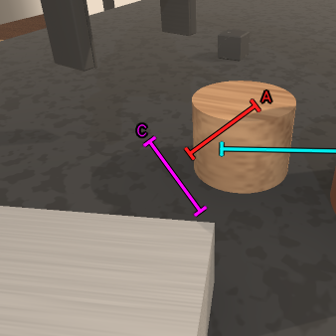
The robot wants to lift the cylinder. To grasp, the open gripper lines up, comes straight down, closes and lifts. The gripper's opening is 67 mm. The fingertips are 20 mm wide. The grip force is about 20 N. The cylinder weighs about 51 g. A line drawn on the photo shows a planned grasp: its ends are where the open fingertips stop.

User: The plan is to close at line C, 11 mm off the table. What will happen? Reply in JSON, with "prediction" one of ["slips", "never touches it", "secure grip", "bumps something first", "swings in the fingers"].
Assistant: {"prediction": "never touches it"}
